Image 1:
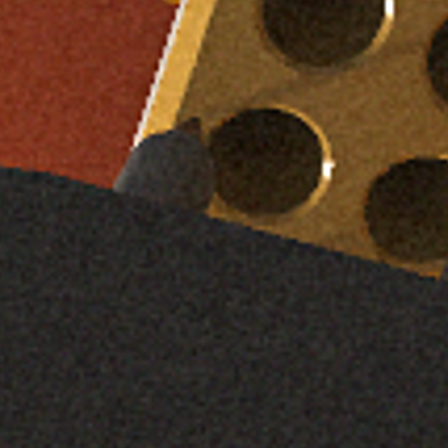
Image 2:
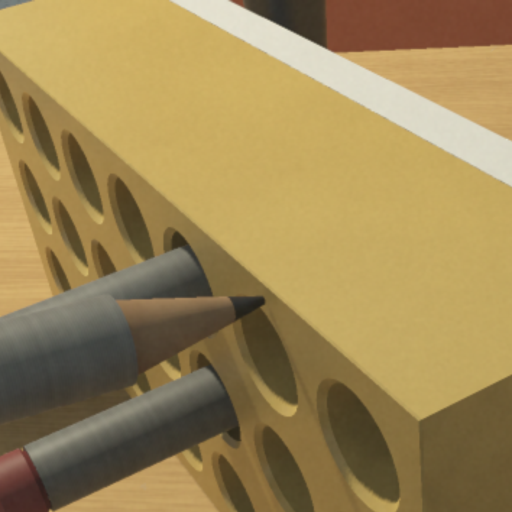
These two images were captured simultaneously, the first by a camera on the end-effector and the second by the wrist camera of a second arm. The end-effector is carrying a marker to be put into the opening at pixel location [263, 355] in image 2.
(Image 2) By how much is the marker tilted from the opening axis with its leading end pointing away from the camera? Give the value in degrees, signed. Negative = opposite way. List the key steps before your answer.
If it were straight, the marker would be seen about 70° from end-on
It's seen about 65° from end-on
Its back end leans 70 - 65 = 5° closer to the camera, so its leading end points farther from the camera
So: 5
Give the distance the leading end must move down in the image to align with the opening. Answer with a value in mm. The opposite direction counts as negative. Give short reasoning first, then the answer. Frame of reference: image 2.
Leading end at x=263, y=300, opening at x=263, y=355
Gap along the axis ≈ 0.2 mm
Pushed straight in, it lands at x=264, y=299
Its miss has a component of 50.9 px up in the image
Scale that way ≈ 6.64 px/mm
Offset = 50.9 / 6.64 = 7.7 mm
So: 7.7
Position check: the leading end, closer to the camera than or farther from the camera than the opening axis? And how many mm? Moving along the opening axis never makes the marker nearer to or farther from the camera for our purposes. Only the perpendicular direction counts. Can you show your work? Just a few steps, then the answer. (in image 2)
Image 2: leading end at x=263, y=300, opening at x=263, y=355
Image 1: leading end at x=195, y=120, opening at x=265, y=165
Let g be the gap along the axis, d the offset away from image 2's camera, and s the offset downward in image 2
s ≈ -7.7 mm
In image 2 it looks -3.3 mm out along the axis: 0.95 g + 0.32 d + 0.01 s = -3.3
In image 1 it looks -7.7 mm out along the axis: 0.41 g + 0.88 d - 0.23 s = -7.7
Solving: g = 0.3 mm, d = -10.9 mm
So: closer, 10.9 mm
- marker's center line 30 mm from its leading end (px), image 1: x=162, y=194
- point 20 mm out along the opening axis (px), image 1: x=269, y=222
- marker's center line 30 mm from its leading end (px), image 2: x=65, y=355
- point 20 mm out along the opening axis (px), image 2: x=147, y=407
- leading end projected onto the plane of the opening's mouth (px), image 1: x=195, y=120
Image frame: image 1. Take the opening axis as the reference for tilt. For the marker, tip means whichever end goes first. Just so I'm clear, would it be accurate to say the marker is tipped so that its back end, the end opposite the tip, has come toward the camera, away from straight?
Yes
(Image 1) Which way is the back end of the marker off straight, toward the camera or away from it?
Toward the camera, by 3°.
